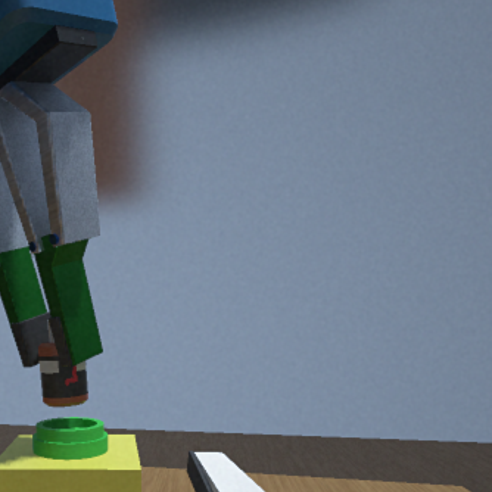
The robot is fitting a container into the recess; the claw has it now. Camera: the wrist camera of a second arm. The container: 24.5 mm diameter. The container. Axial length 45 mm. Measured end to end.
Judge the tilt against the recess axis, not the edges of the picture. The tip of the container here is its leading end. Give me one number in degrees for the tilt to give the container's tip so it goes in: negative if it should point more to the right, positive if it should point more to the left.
+3.2°
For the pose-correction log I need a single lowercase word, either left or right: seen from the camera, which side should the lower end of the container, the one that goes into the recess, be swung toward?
left
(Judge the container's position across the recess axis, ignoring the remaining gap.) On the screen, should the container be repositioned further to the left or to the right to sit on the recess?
It should be repositioned further to the right.
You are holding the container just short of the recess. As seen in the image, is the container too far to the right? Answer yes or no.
No
